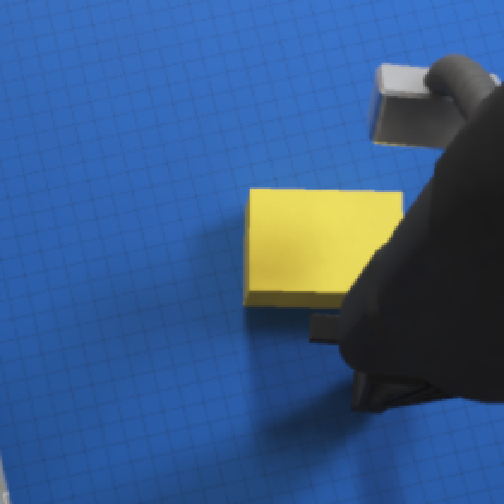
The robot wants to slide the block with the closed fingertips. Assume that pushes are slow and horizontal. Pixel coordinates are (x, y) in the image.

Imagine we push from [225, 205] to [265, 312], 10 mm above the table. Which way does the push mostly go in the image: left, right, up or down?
down

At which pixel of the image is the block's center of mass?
[321, 250]

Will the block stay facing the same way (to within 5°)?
No.
